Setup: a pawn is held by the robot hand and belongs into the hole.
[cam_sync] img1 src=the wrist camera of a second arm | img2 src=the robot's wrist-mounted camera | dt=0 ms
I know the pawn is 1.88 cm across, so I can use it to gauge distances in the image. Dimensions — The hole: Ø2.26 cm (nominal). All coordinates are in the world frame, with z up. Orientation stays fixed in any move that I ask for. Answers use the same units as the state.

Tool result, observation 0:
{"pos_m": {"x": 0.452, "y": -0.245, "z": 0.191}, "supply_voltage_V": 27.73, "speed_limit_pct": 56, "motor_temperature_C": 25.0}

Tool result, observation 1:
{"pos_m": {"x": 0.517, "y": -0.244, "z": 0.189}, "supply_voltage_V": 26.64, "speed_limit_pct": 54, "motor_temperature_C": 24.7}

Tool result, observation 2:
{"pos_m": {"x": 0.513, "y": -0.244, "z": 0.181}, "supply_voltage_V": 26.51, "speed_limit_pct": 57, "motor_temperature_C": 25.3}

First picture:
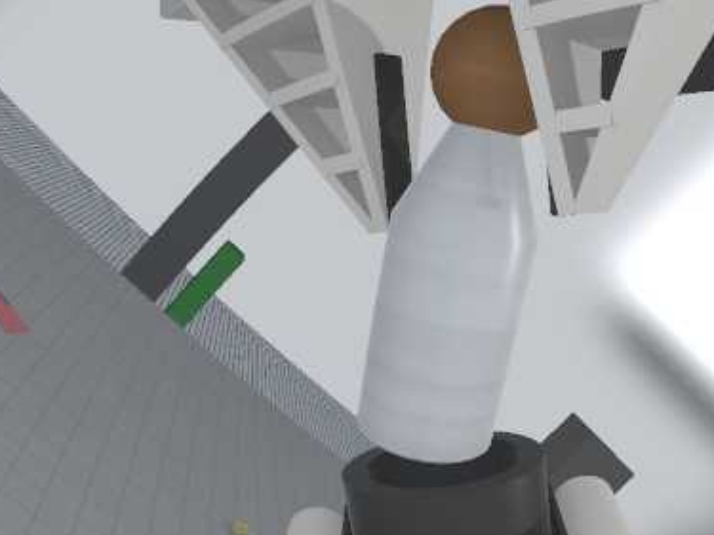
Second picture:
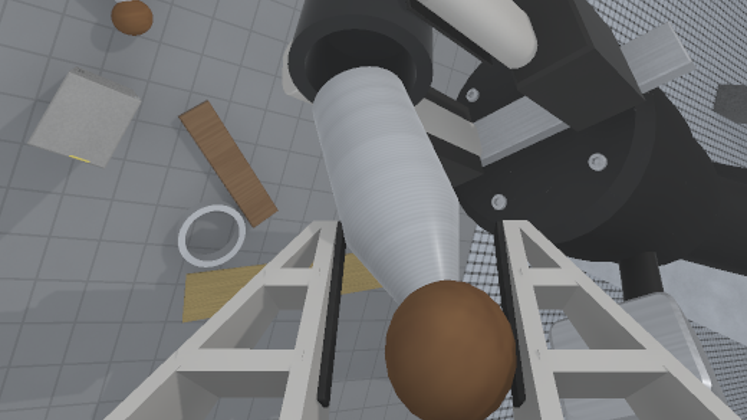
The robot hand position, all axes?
{"x": 0.513, "y": -0.244, "z": 0.181}
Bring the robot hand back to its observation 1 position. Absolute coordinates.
{"x": 0.517, "y": -0.244, "z": 0.189}
